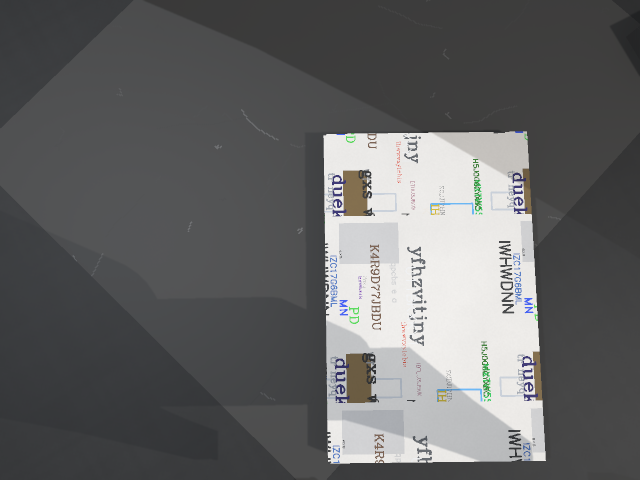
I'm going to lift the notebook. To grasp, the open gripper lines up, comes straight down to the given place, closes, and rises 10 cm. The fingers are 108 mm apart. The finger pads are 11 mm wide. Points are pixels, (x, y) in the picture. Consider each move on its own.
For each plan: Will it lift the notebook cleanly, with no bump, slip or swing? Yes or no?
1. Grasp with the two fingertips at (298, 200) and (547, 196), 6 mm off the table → Yes
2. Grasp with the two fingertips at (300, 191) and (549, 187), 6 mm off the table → Yes
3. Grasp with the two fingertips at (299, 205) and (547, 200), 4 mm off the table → Yes
